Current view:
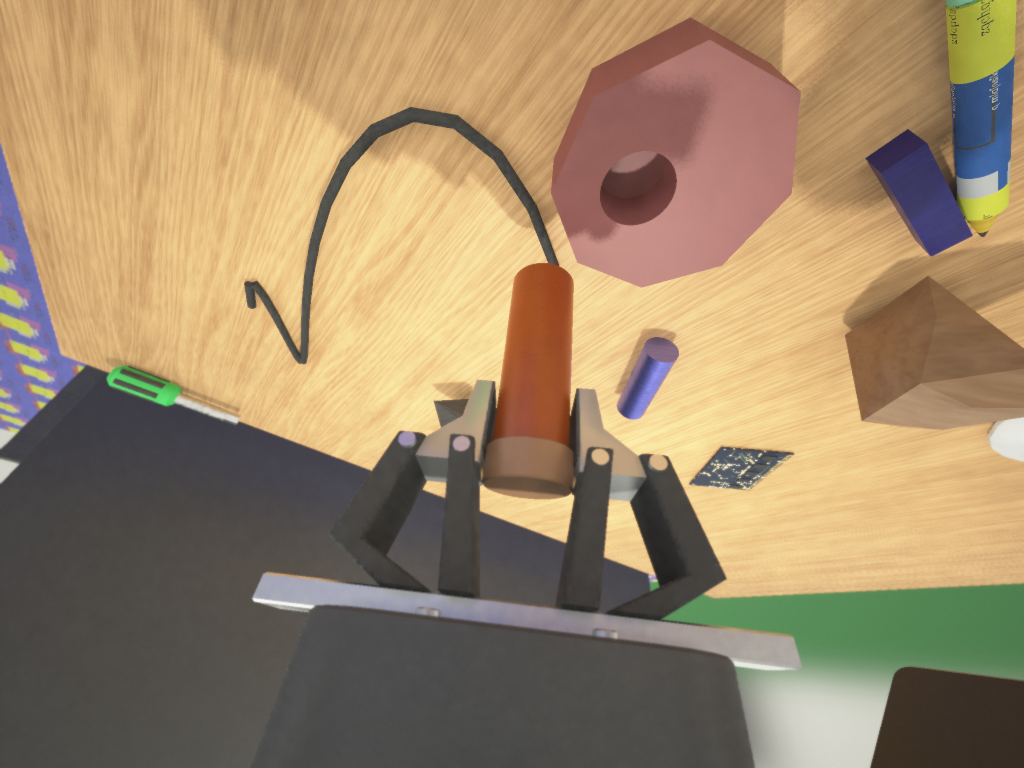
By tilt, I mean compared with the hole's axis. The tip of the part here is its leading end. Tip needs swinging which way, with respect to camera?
Away from the camera.
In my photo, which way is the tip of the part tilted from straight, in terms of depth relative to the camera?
Toward the camera
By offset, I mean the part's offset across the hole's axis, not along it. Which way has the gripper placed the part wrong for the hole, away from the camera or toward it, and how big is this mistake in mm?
Away from the camera, 28.1 mm.
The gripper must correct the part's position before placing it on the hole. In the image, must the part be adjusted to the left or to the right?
To the right
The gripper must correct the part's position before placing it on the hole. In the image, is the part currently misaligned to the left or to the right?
To the left
